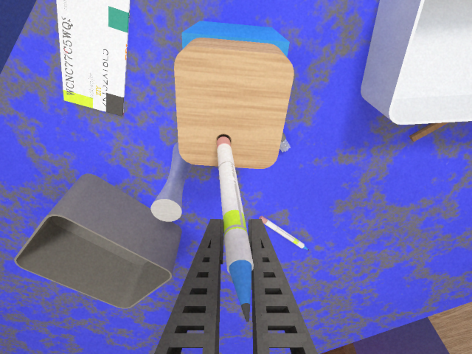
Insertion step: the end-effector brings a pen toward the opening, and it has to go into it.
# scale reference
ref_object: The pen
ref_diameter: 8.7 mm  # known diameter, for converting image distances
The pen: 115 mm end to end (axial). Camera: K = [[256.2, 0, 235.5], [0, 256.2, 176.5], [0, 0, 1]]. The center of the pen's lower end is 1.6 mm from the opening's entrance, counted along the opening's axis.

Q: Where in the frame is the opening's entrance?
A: (223, 141)
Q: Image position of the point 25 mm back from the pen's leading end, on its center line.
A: (225, 160)
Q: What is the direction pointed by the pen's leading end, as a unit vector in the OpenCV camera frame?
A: [-0.10, -0.53, 0.84]
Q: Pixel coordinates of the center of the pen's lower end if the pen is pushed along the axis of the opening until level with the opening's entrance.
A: (223, 141)
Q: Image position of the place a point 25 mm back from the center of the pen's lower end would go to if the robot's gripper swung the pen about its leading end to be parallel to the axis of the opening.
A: (221, 162)
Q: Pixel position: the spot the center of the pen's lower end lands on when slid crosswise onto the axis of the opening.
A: (223, 142)
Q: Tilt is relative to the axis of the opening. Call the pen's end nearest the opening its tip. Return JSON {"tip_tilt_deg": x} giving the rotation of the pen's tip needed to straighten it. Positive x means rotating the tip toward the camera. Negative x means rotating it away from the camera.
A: {"tip_tilt_deg": 3.6}
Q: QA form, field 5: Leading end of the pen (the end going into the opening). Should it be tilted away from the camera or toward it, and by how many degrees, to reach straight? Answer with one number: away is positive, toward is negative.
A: -3.6°
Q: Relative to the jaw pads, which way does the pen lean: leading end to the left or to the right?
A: left
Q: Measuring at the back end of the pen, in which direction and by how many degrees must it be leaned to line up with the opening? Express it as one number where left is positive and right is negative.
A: +5.3°
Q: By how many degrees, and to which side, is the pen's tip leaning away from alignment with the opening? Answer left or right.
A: 5.3 degrees, left
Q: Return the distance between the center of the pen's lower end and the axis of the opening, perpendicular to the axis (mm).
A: 0
